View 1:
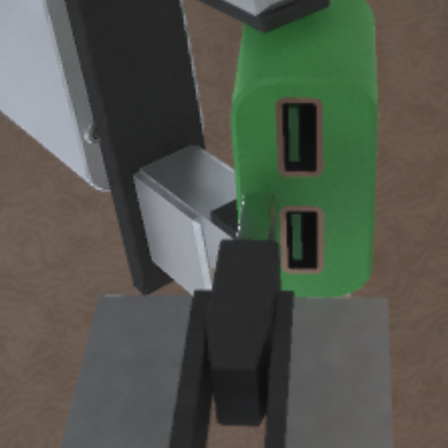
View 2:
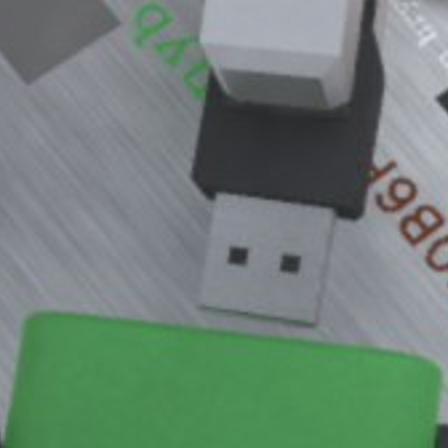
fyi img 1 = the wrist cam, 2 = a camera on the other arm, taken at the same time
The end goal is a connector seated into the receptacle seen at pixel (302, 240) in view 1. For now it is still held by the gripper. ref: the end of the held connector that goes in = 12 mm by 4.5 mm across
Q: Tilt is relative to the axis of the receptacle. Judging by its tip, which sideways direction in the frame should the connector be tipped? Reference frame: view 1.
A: Left
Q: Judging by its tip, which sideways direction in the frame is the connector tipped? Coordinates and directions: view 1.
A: Right
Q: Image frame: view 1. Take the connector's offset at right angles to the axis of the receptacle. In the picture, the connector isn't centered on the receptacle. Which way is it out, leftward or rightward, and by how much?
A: Leftward, 7 mm
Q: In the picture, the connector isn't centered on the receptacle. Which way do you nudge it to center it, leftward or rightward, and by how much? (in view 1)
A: Rightward, 7 mm
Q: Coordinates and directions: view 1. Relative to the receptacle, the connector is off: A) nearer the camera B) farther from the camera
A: A
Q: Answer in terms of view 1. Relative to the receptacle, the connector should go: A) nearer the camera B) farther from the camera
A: B
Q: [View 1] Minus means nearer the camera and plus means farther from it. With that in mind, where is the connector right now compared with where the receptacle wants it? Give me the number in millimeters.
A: -5 mm
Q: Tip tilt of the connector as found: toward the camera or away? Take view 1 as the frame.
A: As found, the tip is tilted 2° toward the camera.
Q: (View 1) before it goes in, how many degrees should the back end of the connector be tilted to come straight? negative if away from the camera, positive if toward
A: +2°
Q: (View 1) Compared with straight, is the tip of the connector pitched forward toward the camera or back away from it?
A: The tip is pitched forward toward the camera.
